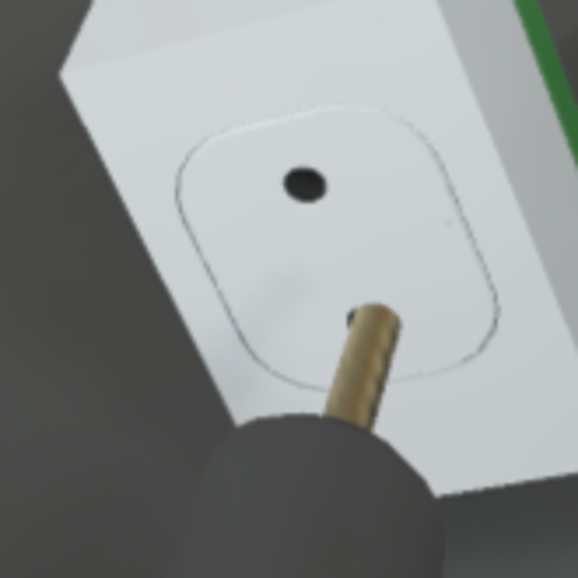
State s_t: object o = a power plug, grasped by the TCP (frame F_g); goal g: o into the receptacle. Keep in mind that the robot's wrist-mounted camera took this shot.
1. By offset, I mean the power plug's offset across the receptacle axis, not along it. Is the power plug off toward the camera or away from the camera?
toward the camera
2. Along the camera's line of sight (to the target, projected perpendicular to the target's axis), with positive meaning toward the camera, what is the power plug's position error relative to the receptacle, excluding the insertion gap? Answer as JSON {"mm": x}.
{"mm": 5}
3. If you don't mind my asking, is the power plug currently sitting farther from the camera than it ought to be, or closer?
closer
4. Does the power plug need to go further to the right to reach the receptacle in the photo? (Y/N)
N
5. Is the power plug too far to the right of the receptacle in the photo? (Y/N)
Y
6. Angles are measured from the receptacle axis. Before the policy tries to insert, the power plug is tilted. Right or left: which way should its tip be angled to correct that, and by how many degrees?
Left, 9 degrees
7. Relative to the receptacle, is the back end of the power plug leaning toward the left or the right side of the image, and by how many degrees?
Toward the left side, 9 degrees
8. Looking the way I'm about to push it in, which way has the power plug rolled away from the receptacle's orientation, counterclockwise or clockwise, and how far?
Clockwise, 22°.
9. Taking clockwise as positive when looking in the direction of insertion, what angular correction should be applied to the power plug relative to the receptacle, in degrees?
-22°
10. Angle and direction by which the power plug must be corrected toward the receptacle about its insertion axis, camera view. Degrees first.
22° counterclockwise
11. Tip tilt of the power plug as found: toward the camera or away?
As found, the tip is tilted 4° toward the camera.
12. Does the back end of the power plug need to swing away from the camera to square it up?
No
